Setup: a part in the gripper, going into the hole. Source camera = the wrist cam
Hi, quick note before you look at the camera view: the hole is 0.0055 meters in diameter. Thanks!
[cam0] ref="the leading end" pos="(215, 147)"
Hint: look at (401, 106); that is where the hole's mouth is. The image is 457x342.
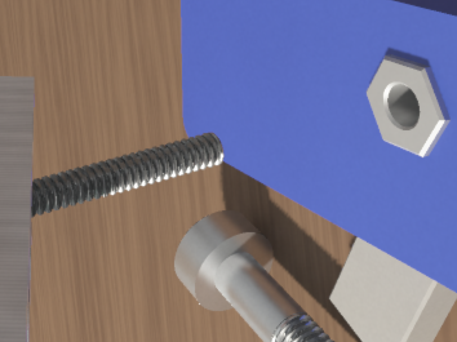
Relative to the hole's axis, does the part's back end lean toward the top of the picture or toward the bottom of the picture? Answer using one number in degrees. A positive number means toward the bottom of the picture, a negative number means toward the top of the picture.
2
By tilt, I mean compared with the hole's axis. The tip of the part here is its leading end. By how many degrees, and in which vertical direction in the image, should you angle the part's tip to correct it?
2° down
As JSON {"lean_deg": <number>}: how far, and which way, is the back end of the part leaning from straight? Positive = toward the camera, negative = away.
{"lean_deg": -2}
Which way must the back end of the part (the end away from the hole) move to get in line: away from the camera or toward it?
Toward it
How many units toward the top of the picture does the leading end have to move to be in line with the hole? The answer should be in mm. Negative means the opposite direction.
0
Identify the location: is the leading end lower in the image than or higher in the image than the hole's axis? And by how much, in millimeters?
0 mm
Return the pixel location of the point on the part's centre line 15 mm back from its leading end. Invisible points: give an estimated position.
(101, 179)
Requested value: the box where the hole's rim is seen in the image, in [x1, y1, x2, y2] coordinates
[385, 84, 417, 127]
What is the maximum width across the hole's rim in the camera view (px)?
44
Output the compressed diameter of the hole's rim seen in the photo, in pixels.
30
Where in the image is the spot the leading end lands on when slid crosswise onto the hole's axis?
(216, 147)
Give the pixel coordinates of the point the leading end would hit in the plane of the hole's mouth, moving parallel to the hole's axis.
(400, 106)
